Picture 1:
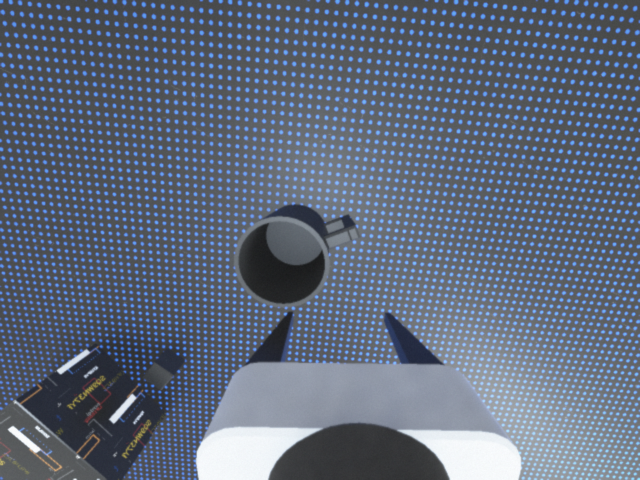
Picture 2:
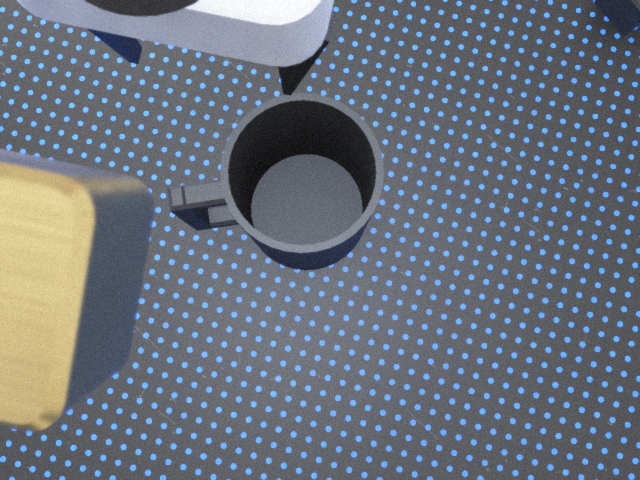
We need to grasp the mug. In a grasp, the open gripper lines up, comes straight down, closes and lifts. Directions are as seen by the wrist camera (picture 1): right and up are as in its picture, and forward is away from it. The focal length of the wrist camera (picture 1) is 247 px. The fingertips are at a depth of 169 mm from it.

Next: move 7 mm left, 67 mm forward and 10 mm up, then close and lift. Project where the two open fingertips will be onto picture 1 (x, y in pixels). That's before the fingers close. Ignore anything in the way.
(293, 284) and (358, 284)

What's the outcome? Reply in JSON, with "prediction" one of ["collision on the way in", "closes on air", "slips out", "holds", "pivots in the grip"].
{"prediction": "collision on the way in"}

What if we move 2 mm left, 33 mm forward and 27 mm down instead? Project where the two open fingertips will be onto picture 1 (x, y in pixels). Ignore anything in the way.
(295, 336) and (371, 337)

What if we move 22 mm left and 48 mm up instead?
(261, 246) and (351, 246)

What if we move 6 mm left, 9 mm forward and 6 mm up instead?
(286, 304) and (372, 305)

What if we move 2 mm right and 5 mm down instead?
(296, 322) and (386, 323)
